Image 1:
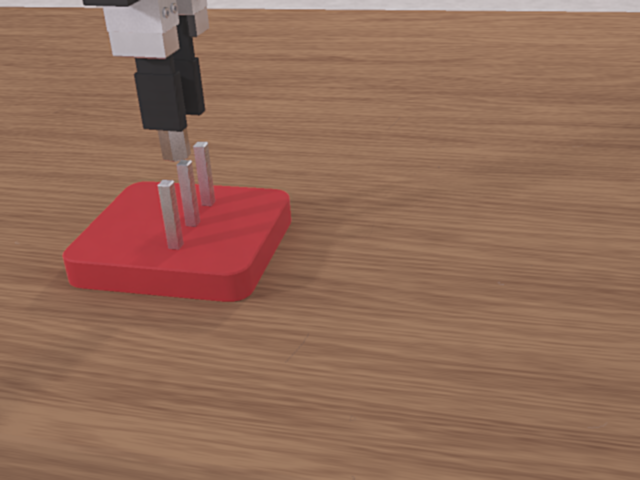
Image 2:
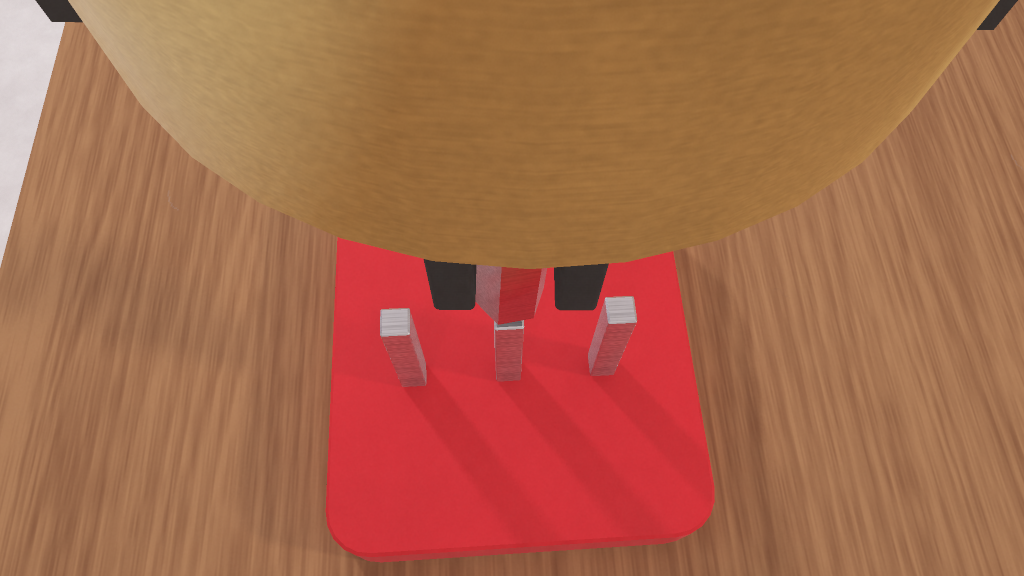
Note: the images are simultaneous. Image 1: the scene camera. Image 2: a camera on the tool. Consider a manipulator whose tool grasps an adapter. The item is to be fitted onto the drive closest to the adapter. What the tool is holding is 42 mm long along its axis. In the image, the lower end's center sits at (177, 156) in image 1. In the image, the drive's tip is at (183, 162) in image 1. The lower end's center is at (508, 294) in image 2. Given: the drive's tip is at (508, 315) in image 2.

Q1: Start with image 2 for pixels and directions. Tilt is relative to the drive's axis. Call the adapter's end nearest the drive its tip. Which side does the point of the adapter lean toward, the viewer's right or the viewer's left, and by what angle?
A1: The viewer's left, 2°
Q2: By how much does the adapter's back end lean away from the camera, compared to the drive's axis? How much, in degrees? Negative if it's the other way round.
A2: +3
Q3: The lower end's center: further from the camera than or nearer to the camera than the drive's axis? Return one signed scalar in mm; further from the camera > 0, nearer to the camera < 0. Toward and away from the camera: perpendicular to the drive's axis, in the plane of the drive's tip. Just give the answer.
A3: +4
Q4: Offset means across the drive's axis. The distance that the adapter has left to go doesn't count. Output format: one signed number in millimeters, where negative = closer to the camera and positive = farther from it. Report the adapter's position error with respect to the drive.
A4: 4
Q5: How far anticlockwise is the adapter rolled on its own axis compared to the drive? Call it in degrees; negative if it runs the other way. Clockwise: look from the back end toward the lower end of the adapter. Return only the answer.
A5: +9
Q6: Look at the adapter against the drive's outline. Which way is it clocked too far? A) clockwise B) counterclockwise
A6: B
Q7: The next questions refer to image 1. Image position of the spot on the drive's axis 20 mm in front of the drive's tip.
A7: (178, 126)
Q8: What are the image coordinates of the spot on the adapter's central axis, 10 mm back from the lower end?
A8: (173, 138)
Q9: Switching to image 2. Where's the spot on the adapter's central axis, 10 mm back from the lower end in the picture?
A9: (510, 272)
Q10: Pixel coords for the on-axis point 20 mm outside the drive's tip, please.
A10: (509, 274)
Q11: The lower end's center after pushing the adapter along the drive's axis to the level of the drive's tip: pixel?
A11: (508, 300)
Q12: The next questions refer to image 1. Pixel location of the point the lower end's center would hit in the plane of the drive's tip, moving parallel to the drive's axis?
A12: (177, 161)
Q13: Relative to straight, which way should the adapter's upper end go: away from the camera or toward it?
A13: Its upper end should go toward the camera.
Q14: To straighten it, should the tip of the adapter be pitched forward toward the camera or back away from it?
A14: The tip should be pitched back away from the camera.
